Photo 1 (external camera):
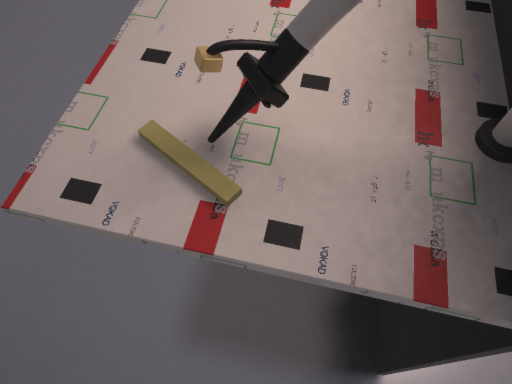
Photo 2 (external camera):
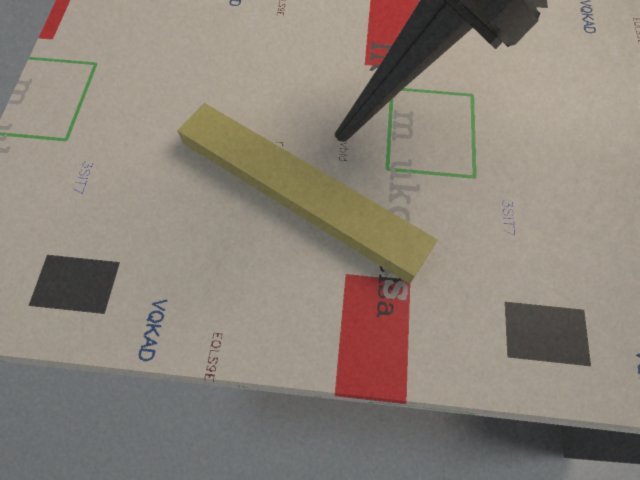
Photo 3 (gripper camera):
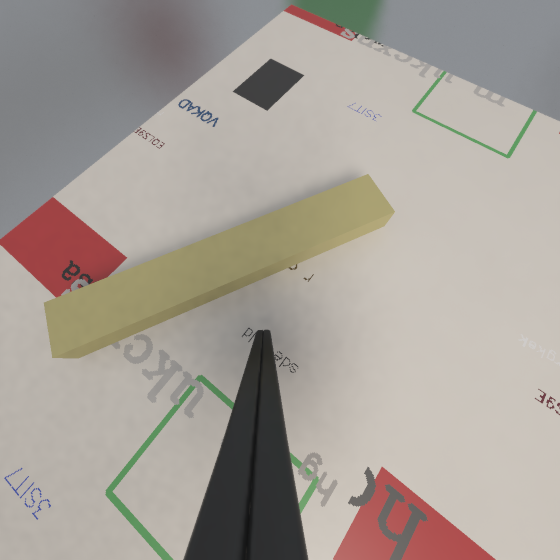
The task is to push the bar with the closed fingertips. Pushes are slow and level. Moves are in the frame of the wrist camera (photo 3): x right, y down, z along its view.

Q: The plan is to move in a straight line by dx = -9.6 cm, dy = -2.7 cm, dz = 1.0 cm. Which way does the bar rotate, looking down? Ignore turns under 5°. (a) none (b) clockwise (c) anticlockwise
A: b

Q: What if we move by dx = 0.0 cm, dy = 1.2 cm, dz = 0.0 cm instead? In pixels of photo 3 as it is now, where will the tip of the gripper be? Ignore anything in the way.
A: (264, 355)

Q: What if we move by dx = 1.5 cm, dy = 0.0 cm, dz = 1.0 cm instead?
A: (289, 331)

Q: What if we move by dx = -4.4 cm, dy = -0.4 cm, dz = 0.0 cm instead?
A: (188, 328)
